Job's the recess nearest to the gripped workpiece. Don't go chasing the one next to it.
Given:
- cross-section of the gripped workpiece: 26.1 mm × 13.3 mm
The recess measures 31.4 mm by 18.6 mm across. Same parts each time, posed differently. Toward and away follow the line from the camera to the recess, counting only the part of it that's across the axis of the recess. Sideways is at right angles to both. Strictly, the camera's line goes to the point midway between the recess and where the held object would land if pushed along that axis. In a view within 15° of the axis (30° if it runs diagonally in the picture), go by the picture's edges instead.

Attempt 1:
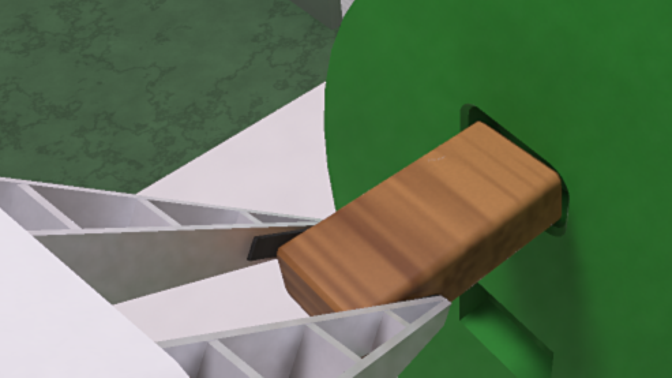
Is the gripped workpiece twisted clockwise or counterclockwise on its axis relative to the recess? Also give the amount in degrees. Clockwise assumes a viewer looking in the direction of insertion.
Counterclockwise, 6 degrees
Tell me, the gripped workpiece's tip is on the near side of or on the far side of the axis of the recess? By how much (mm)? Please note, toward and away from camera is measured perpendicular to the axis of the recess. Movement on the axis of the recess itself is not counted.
Near side, 4.1 mm
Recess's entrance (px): (511, 169)
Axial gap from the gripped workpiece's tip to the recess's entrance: 0.2 mm

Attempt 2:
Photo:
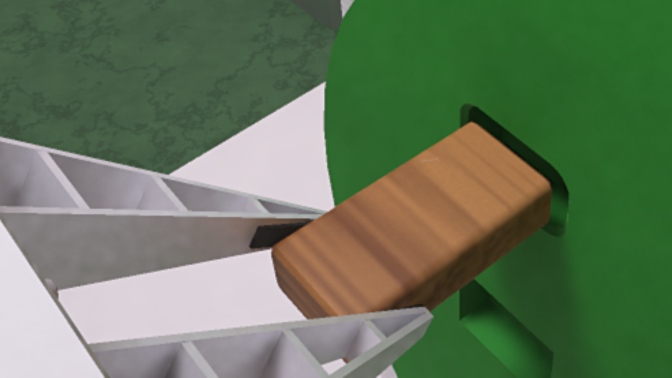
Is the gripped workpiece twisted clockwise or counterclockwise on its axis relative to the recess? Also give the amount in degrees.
0 degrees
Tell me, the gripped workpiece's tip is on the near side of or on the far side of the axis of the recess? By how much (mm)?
0.0 mm
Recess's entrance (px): (511, 169)
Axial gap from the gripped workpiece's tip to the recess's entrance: 0.1 mm

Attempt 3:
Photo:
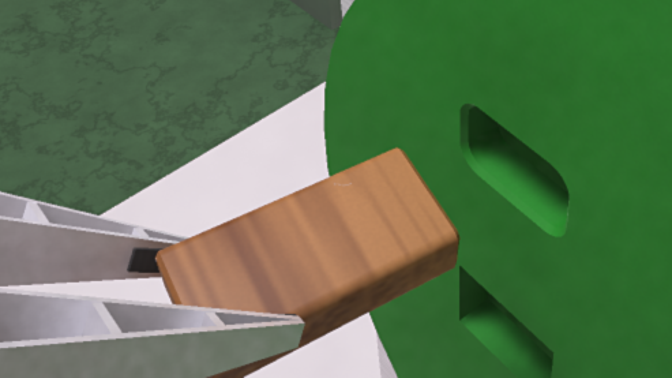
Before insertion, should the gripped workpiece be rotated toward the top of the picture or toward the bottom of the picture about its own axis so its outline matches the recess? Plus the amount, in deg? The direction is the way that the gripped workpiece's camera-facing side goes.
Up, 8 degrees
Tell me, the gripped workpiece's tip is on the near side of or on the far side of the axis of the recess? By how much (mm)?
Far side, 3.2 mm
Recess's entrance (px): (511, 169)
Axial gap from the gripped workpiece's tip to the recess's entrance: 19.3 mm

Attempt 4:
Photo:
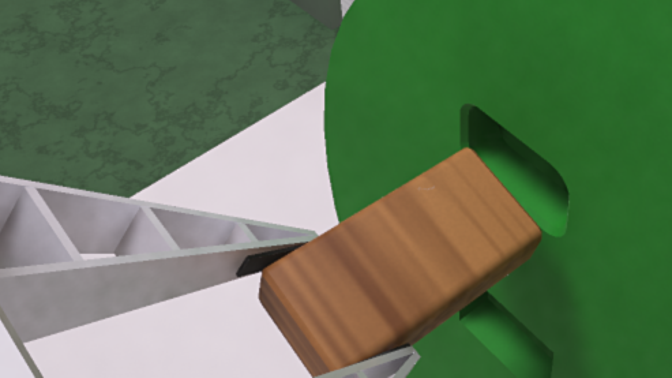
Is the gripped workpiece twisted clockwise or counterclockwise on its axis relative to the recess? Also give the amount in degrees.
Clockwise, 16 degrees
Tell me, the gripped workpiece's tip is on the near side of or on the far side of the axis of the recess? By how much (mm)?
Far side, 4.0 mm
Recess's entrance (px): (511, 169)
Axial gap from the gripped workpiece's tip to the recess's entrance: 4.7 mm

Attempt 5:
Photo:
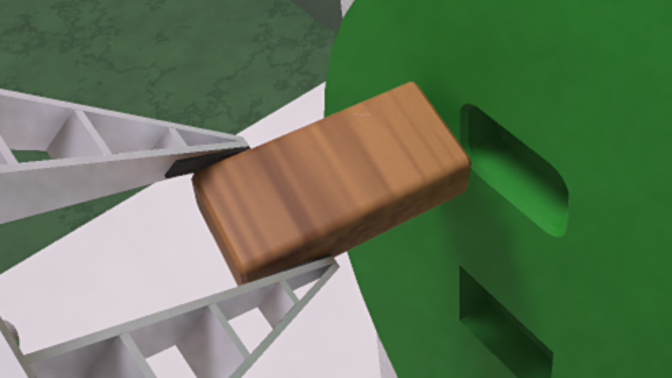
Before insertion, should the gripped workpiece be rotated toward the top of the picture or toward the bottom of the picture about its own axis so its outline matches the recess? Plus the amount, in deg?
Up, 11 degrees
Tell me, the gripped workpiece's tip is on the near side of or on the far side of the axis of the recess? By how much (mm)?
Far side, 9.8 mm
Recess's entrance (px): (511, 169)
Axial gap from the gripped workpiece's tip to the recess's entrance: 5.0 mm

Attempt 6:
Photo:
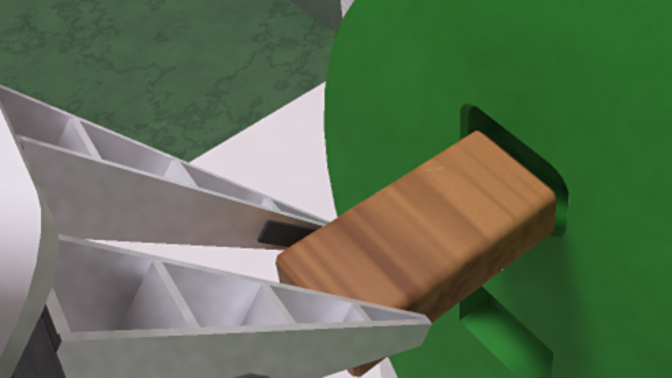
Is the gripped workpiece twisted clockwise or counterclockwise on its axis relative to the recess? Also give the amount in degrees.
0 degrees
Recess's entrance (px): (511, 169)
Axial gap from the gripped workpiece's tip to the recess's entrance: 0.3 mm

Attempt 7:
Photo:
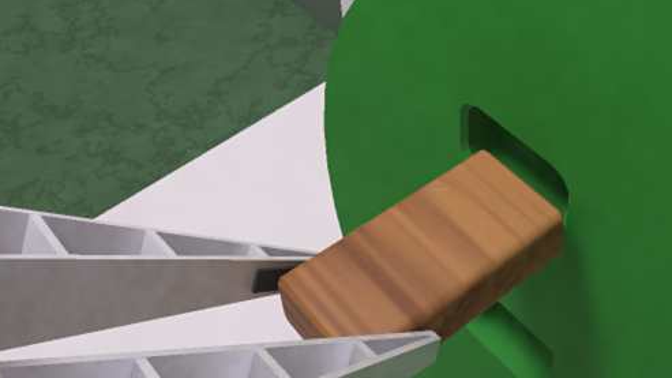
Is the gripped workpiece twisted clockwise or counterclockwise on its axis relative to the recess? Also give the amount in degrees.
Counterclockwise, 1 degree
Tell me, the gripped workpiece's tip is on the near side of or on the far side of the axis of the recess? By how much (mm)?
Near side, 1.3 mm
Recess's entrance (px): (511, 169)
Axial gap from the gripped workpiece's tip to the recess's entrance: 2.5 mm

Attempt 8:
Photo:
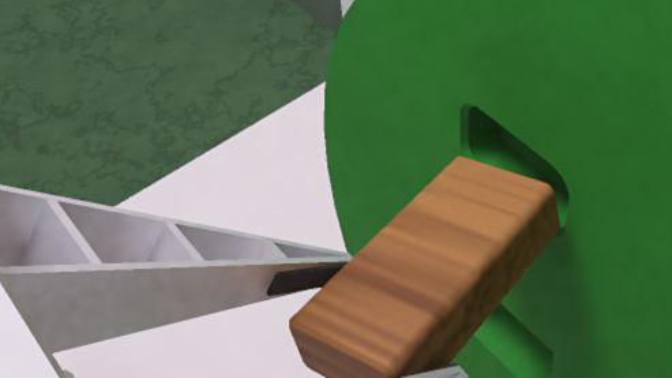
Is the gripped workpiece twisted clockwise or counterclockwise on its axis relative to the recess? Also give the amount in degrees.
Counterclockwise, 14 degrees
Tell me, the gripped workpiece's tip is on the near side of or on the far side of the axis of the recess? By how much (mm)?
Near side, 1.0 mm
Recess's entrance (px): (511, 169)
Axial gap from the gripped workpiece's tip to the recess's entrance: 4.0 mm
